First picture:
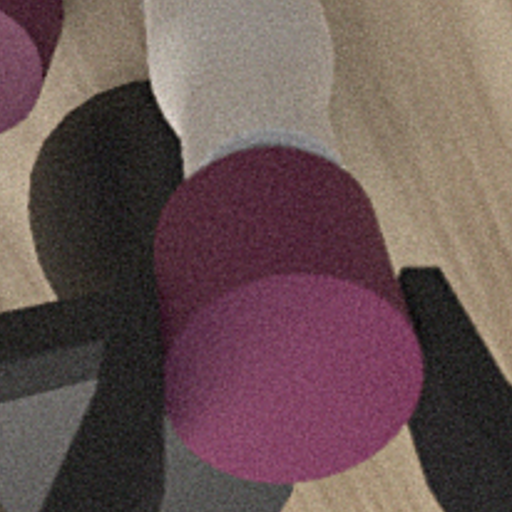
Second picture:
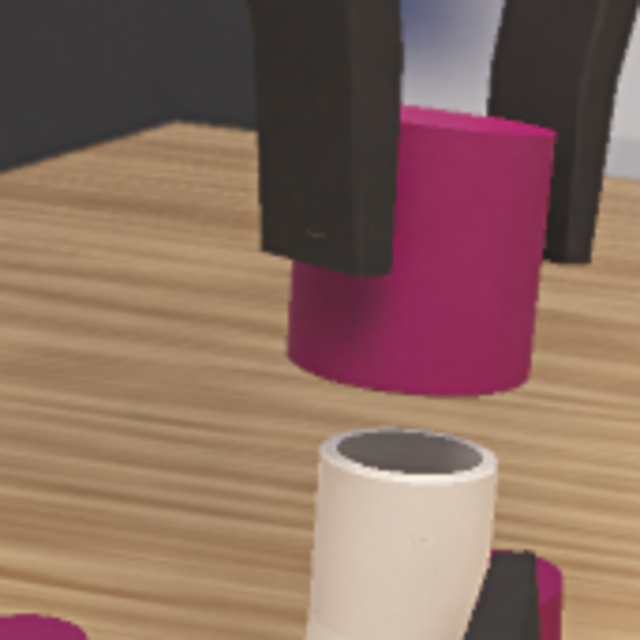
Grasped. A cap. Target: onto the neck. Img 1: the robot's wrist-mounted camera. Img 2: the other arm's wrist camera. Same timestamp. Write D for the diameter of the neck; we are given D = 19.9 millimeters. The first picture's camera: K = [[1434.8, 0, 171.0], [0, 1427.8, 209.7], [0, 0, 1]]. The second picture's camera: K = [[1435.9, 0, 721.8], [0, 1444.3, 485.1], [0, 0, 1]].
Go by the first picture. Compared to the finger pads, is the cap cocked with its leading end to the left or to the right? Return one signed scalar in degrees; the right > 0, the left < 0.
1
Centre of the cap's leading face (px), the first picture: x=266, y=244
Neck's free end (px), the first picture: x=268, y=200
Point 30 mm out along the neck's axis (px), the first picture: x=297, y=341
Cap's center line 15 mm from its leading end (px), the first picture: x=279, y=316
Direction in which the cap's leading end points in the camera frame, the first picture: [-0.04, -0.50, 0.86]
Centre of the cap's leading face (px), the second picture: x=410, y=365
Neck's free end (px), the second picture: x=410, y=452
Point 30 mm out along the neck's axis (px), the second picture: x=433, y=185
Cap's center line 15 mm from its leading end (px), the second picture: x=421, y=229
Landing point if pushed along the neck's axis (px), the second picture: x=403, y=454
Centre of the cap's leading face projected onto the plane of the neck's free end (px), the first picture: x=258, y=200
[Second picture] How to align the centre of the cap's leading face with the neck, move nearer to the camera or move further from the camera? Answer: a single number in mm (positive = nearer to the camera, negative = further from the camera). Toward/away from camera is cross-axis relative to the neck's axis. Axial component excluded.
-1
